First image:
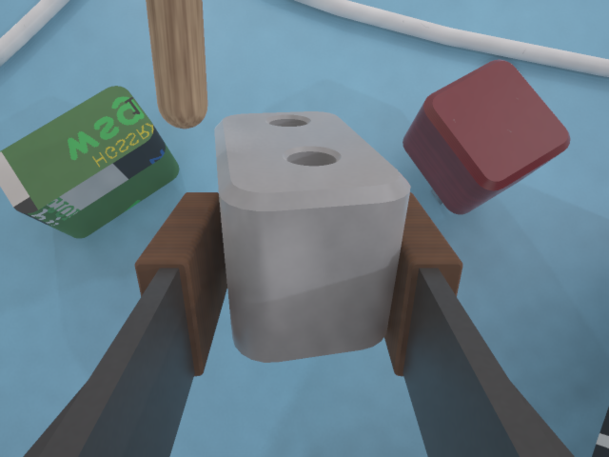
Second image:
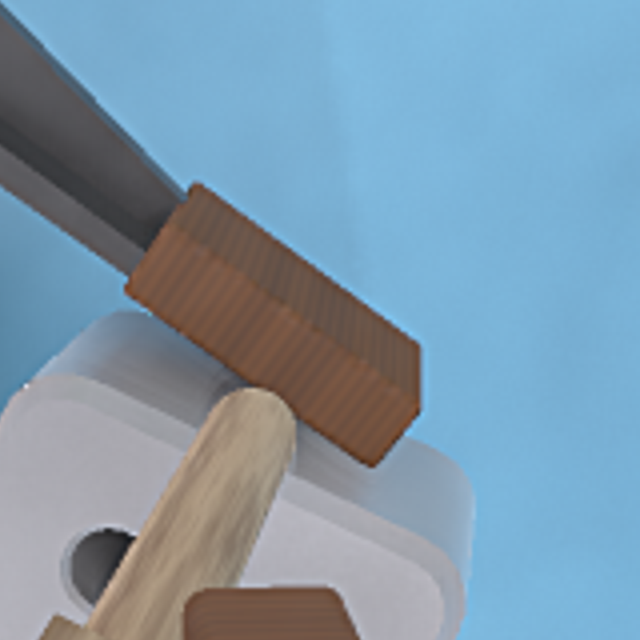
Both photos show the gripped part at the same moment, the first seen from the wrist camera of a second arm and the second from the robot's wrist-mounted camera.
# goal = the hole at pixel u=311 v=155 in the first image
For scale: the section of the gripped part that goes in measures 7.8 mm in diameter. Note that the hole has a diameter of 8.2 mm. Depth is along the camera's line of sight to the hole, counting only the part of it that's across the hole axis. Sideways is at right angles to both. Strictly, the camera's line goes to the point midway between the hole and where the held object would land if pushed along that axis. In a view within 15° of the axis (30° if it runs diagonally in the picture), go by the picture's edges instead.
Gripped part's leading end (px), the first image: [184, 127]
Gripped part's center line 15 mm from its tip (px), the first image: [176, 24]
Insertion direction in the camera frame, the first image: [-0.01, 0.87, 0.50]
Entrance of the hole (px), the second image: [110, 573]
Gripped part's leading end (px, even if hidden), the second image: [257, 422]
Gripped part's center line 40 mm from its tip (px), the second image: [163, 608]
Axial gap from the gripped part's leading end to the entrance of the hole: 3.7 mm
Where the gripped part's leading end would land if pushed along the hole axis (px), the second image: [263, 411]
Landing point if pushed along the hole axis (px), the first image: [187, 149]
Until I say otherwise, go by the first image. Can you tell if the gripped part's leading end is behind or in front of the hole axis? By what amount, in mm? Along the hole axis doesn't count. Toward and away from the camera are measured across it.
Behind, 4.8 mm
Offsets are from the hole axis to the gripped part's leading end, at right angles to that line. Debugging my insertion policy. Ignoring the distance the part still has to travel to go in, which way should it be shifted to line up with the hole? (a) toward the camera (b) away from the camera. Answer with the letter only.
a
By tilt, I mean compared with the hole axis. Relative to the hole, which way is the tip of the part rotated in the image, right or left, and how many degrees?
Left, 2.4 degrees
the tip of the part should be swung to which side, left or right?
right
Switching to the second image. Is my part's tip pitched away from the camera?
No.
